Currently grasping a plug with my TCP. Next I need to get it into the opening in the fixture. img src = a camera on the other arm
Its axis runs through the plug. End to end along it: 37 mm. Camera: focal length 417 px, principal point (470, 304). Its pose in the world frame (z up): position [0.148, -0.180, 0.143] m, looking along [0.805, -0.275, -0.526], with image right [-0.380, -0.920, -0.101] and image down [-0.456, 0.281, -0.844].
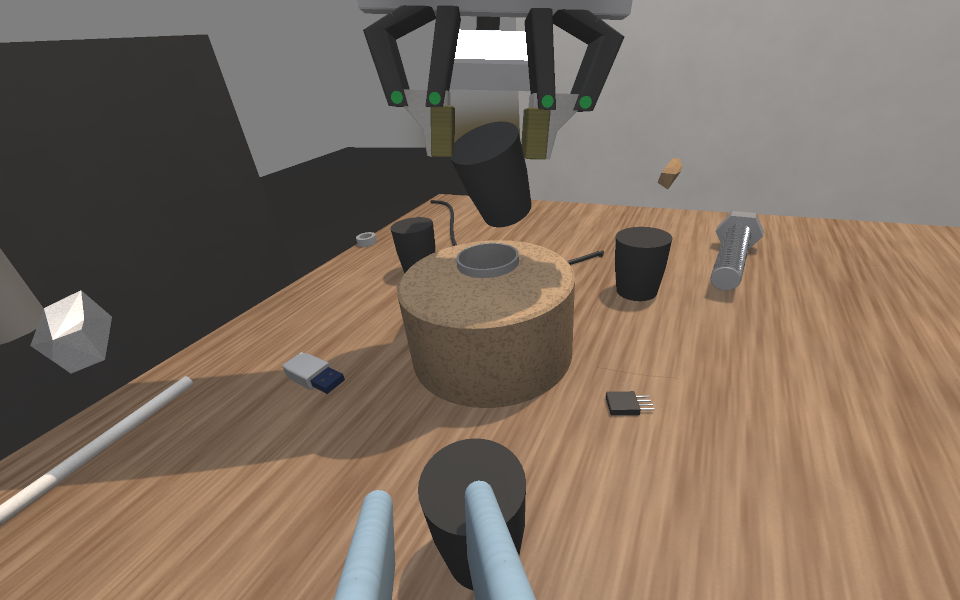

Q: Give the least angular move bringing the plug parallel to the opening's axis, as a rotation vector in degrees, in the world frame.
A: [20, 9, 0]

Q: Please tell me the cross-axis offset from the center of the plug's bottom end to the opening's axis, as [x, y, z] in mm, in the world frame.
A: [1.6, 11.9, 0.0]

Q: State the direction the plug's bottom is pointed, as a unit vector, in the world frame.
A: [0.16, -0.34, -0.93]

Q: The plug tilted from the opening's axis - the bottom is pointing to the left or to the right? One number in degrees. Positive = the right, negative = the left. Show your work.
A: Bottom at (507, 210)
30 mm back along its center line: (488, 157)
If it were straight, that would be at (503, 146)
The difference has a component of 16.3 px to the left
At about 2.25 px/mm, that's 16.3 / 2.25 = 7.2 mm
Its tail end leans asin(7.2 / 30) = 14° that way, so its bottom points to the right
Answer: 14

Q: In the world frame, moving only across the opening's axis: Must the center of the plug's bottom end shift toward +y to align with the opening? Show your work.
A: Move to the right ≈ -11.6 mm, along [-0.41, -0.91, 0.00]
Move further from the camera ≈ -3.4 mm, along [0.91, -0.41, 0.00]
y: -11.6 × -0.91 + -3.4 × -0.41 = 12.0 mm
Answer: Yes

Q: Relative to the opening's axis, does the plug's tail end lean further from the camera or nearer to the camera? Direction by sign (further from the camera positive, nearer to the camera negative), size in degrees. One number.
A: -17

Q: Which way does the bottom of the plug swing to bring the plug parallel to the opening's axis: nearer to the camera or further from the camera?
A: Nearer

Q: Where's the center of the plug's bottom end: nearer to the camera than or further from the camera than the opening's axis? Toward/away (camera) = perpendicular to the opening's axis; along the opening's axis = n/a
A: Further

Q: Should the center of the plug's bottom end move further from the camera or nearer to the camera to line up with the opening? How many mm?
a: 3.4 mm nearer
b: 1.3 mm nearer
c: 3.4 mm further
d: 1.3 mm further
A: a
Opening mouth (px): (487, 255)
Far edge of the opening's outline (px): (487, 243)
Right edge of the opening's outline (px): (516, 253)
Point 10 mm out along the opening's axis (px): (485, 237)
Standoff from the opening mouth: 21.8 mm
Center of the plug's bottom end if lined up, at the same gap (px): (483, 214)
